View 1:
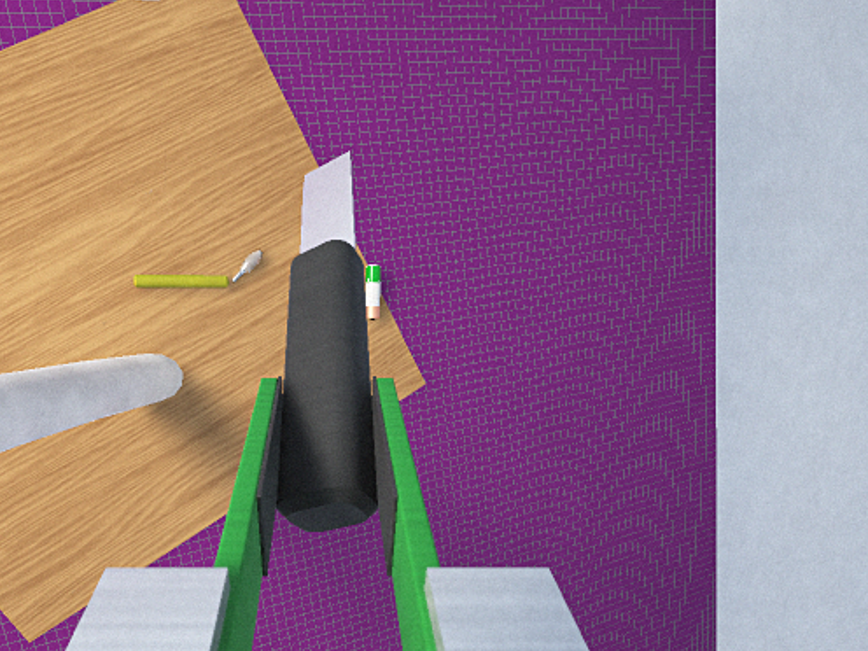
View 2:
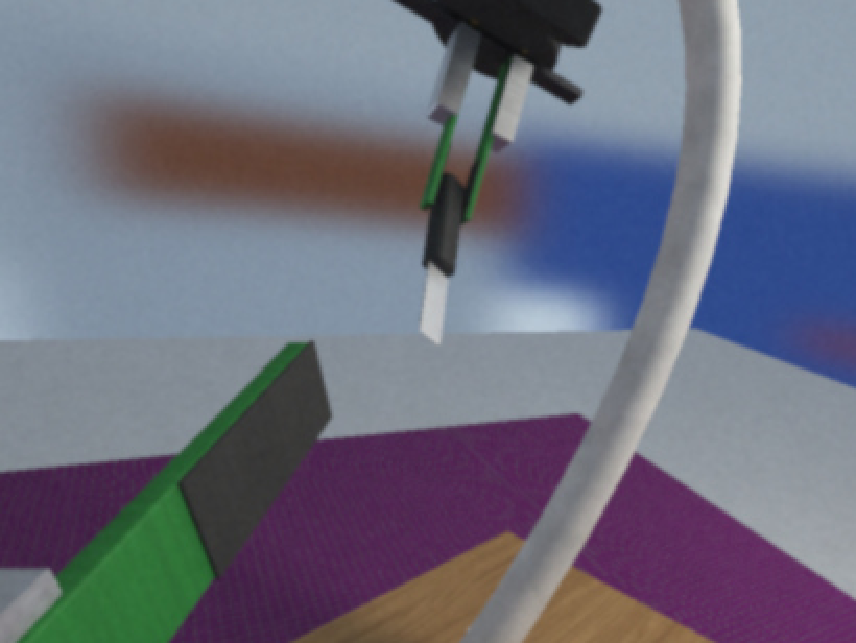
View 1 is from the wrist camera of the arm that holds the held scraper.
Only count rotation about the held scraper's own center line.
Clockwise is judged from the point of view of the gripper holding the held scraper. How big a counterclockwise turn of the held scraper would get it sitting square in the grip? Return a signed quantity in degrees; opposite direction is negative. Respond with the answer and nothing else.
-29.7
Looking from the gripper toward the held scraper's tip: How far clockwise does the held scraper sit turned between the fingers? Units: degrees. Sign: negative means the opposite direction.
-29.7
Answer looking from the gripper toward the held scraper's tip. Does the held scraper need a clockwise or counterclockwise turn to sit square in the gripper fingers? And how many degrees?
clockwise, 29.7°
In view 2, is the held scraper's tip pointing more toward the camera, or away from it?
toward
